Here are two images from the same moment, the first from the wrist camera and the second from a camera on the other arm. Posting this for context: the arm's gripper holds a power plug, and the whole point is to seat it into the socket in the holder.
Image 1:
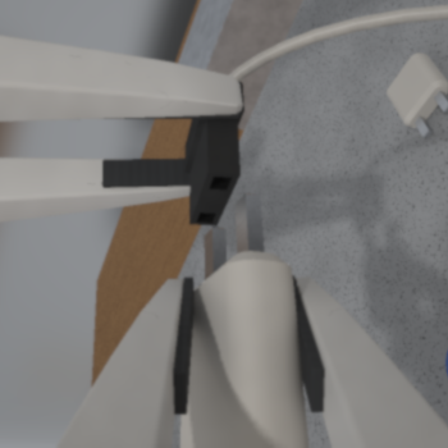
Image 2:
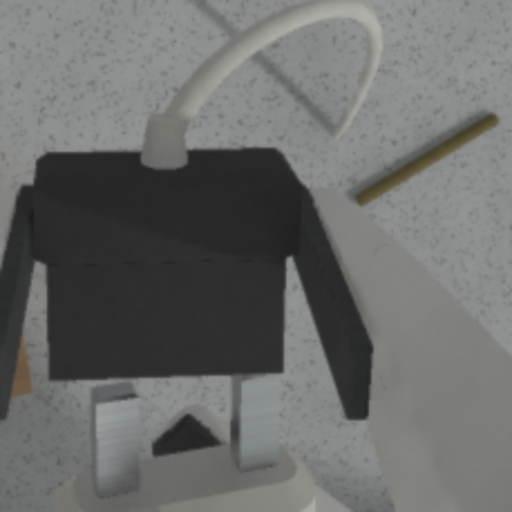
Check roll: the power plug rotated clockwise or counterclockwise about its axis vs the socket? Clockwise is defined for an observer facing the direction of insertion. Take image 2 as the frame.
Clockwise
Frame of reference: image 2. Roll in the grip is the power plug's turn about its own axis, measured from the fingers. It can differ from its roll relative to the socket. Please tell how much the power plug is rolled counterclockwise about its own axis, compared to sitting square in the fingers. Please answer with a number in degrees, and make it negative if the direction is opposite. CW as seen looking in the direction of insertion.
-22
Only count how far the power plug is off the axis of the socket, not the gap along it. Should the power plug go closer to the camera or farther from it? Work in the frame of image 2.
Closer
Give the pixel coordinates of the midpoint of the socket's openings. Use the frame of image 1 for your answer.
(212,201)
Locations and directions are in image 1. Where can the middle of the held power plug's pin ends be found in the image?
(230,215)
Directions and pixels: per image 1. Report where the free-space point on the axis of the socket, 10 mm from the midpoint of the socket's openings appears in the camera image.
(213,236)
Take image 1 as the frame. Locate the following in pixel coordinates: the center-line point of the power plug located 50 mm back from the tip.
(238,432)
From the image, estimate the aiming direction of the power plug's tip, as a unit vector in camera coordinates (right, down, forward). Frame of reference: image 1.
[-0.02, -0.85, 0.53]
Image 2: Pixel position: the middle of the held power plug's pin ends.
(186,378)
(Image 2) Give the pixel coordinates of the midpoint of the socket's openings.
(163,360)
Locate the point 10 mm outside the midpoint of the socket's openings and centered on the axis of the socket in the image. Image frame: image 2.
(163,423)
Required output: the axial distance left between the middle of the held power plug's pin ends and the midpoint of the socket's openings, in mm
5.5 mm
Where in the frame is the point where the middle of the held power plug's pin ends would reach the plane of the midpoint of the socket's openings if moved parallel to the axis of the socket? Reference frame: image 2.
(186,343)
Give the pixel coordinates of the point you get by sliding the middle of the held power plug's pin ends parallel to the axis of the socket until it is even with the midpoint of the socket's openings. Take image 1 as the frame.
(229,196)
